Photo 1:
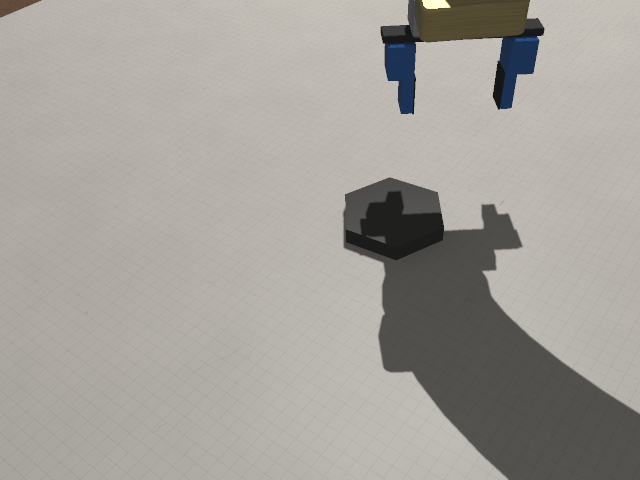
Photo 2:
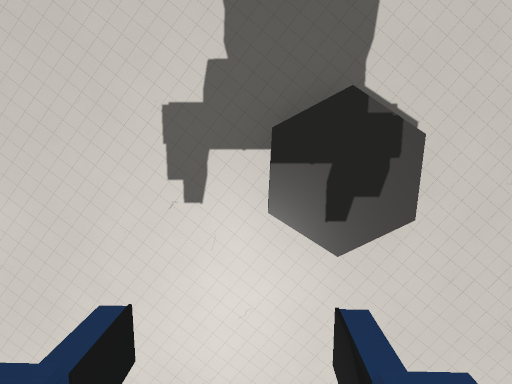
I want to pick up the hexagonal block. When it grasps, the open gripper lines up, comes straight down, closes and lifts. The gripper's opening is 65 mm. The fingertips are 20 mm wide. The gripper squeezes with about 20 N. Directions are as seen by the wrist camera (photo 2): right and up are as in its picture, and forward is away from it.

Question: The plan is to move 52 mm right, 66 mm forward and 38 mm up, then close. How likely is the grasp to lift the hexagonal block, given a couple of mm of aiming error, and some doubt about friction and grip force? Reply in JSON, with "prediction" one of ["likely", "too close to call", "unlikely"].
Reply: {"prediction": "unlikely"}

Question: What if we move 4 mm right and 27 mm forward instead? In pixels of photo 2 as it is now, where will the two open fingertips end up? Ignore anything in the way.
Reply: (168, 302) and (325, 305)

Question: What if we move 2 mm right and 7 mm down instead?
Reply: (141, 354) and (340, 358)

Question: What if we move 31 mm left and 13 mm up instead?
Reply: (40, 293) and (237, 296)

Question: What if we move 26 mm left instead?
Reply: (54, 332) and (252, 336)

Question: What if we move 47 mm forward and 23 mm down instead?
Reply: (172, 335) and (308, 338)
